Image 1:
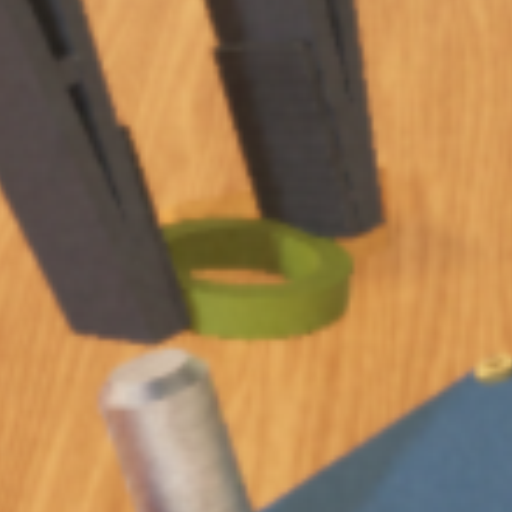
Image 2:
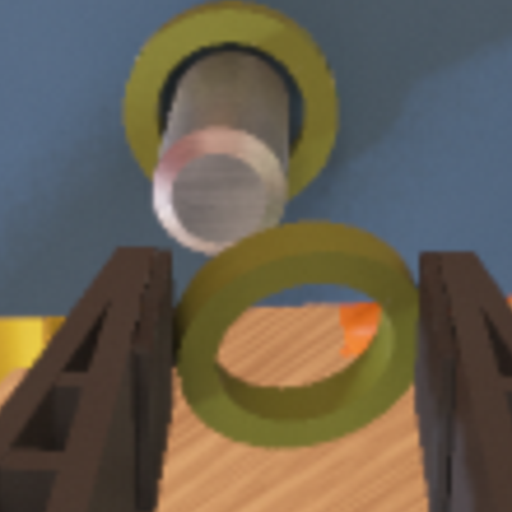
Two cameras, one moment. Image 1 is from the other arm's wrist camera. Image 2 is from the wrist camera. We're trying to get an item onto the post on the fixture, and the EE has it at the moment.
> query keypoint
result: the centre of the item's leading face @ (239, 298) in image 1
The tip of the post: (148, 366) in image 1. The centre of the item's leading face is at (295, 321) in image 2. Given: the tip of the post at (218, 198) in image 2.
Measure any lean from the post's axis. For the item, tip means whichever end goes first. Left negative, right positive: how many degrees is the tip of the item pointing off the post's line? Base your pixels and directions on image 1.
-19°

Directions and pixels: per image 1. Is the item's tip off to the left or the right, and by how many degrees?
The left, 19°

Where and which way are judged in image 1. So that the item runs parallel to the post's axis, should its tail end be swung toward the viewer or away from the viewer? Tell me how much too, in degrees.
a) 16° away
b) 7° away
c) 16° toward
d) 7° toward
b

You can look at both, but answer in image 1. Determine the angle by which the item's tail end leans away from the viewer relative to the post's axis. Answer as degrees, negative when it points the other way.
-7

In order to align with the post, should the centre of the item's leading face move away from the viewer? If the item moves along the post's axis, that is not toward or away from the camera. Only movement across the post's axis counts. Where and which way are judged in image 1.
yes

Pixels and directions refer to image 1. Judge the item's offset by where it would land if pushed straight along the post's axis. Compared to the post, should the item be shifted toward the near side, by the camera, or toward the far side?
Toward the far side, 4.3 mm.
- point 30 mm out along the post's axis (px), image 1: (59, 96)
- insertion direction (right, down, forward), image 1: [0.27, 0.88, 0.40]
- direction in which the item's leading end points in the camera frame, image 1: [-0.06, 0.88, 0.48]
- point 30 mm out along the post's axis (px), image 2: (198, 336)
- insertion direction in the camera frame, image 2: [-0.02, -0.36, 0.93]
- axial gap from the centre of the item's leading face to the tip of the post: 5.6 mm
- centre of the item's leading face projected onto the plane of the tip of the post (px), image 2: (295, 296)
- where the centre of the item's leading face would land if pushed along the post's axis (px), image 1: (253, 347)
